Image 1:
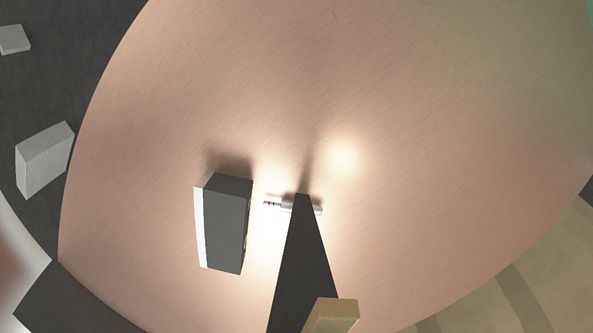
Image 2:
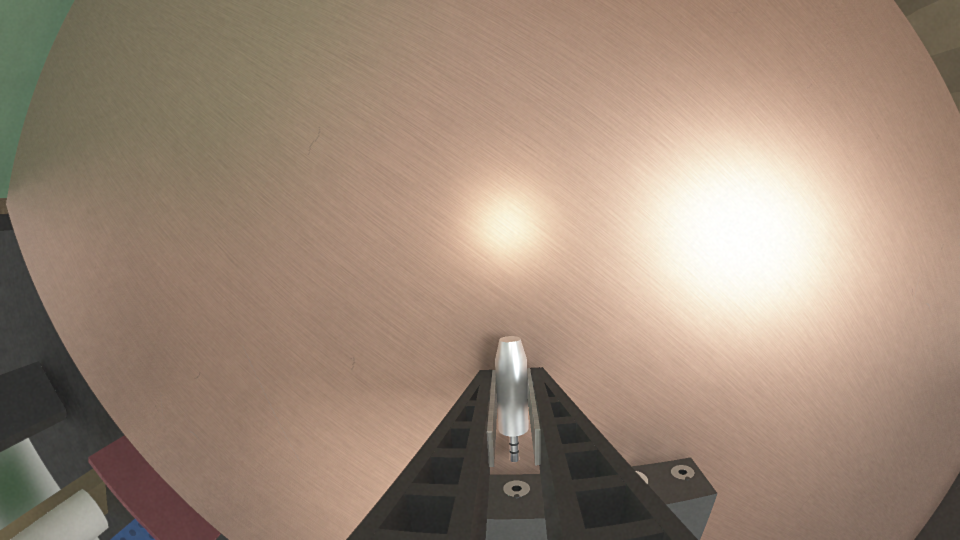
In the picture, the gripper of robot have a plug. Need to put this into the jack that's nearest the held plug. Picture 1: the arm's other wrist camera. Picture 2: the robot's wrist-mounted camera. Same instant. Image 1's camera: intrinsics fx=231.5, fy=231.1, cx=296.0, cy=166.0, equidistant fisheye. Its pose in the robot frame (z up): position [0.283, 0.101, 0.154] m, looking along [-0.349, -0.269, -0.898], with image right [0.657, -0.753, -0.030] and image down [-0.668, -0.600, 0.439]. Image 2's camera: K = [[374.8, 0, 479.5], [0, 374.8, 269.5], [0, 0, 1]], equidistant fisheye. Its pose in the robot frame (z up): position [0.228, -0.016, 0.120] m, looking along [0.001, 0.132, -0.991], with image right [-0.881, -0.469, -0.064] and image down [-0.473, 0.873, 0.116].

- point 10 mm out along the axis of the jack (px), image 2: (517, 467)
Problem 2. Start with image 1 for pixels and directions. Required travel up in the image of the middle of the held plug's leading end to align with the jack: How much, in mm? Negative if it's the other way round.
-3.1
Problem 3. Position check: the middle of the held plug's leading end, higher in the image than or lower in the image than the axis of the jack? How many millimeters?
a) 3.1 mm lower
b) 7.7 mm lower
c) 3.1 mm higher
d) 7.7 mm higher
c
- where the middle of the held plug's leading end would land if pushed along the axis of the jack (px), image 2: (514, 482)
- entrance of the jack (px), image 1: (249, 203)
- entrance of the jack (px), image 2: (516, 488)
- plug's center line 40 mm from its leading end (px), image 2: (510, 360)
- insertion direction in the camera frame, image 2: [0.03, 0.99, 0.11]
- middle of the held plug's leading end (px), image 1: (263, 202)
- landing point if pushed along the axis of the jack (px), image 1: (250, 199)
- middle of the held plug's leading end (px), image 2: (514, 460)
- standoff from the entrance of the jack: 10.4 mm
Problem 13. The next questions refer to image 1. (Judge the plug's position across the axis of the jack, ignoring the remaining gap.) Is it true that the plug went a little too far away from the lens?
Yes
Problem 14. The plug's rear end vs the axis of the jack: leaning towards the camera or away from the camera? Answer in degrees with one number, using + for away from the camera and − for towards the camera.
-1
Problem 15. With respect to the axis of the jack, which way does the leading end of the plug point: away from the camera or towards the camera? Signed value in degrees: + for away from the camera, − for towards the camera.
1
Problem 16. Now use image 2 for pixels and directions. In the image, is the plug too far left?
Yes
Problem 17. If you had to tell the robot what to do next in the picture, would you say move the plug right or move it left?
I'd say move it right.
